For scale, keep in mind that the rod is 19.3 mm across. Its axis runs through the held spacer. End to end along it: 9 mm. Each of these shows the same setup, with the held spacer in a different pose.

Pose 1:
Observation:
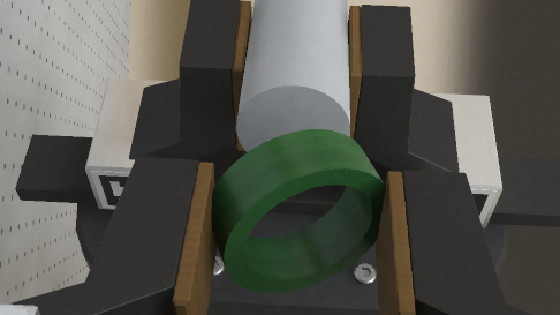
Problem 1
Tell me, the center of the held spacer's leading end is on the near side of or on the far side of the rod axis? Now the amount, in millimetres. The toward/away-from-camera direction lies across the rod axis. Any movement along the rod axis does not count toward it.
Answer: Far side, 2.5 mm
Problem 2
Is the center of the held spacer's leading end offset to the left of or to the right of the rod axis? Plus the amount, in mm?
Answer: Left, 0.1 mm
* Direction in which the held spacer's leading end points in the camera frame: [-0.35, -0.64, 0.68]
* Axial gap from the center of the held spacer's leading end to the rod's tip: 12.1 mm

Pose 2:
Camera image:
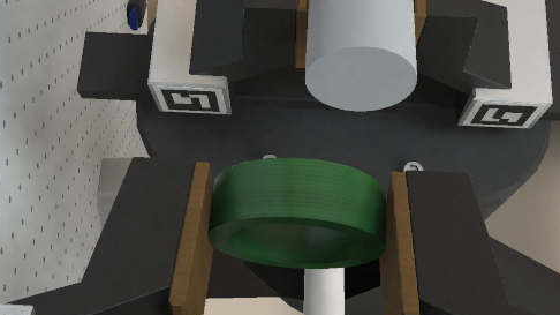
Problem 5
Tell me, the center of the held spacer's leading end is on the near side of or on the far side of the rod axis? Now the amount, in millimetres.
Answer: Near side, 0.9 mm
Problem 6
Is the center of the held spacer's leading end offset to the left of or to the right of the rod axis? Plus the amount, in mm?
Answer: Left, 9.6 mm
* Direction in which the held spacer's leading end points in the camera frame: [0.07, -0.90, 0.43]
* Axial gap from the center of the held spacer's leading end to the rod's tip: 21.9 mm

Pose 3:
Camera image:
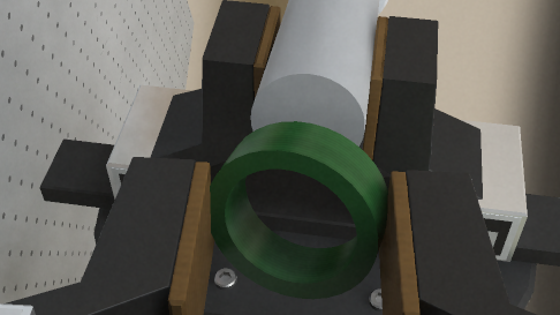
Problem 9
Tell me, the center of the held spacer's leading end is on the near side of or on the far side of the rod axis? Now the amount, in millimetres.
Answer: Far side, 5.7 mm
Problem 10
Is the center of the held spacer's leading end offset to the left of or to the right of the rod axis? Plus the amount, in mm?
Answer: Right, 2.3 mm
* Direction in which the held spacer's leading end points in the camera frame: [0.31, -0.48, 0.82]
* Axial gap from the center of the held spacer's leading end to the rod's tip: 11.4 mm

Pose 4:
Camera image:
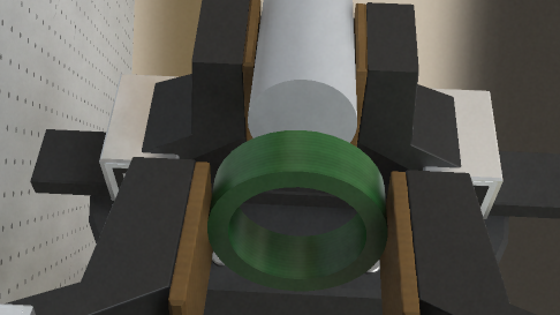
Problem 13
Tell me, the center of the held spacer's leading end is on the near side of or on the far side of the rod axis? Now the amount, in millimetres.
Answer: 0.0 mm
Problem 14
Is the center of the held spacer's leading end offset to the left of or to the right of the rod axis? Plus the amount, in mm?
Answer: 0.0 mm
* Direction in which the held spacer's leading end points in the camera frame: [0.05, -0.65, 0.76]
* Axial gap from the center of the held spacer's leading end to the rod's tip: 16.9 mm

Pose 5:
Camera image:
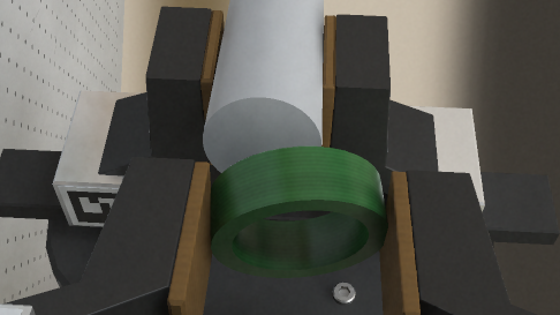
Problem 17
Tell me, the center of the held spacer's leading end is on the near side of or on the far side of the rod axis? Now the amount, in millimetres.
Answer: Far side, 3.5 mm
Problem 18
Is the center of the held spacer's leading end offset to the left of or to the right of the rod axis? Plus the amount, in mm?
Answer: Right, 5.9 mm
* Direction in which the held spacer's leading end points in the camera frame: [-0.08, -0.83, 0.56]
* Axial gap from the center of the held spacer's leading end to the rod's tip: 6.5 mm

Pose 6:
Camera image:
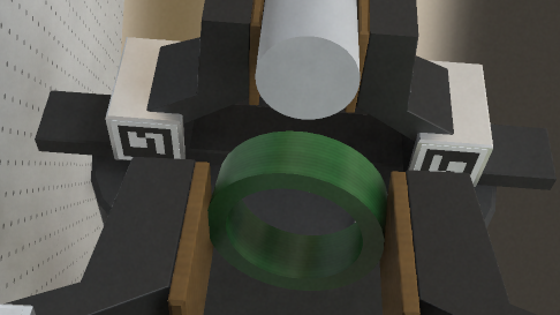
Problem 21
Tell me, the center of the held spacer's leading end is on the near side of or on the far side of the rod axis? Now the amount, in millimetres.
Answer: Far side, 1.9 mm
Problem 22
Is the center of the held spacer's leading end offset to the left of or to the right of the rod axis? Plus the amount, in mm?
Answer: Left, 0.1 mm
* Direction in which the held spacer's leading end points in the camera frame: [0.16, -0.67, 0.73]
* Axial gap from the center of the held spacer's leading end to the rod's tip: 27.0 mm
